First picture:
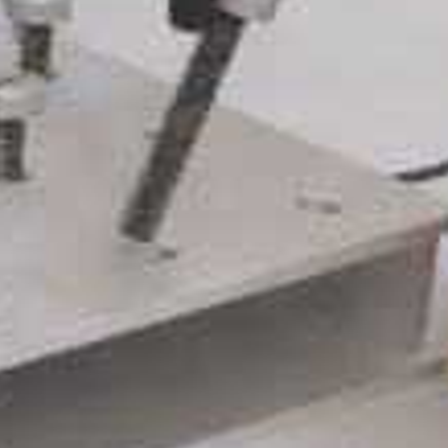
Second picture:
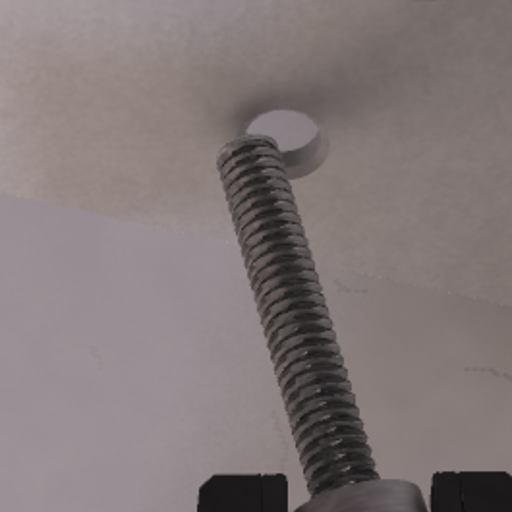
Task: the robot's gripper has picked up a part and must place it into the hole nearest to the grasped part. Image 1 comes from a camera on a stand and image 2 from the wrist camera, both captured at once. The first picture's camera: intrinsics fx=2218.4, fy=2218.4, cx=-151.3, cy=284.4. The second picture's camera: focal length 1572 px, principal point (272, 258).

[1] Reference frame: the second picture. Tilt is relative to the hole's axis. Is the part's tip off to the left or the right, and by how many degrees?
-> The left, 13°
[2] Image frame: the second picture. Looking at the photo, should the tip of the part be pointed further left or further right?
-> It should be pointed further right.
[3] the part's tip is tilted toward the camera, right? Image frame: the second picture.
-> yes
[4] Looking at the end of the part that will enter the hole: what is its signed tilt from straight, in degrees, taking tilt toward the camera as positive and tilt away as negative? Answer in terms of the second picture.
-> 13°
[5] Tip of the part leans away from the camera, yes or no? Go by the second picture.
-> No
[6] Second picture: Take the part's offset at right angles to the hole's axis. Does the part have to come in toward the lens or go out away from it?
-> out
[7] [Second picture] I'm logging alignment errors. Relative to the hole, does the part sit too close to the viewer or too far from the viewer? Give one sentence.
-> It sits too close to the viewer.
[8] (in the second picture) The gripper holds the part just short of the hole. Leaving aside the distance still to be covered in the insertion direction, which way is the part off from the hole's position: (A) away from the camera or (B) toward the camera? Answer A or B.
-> B
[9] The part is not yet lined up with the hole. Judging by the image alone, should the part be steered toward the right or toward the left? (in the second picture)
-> Toward the right
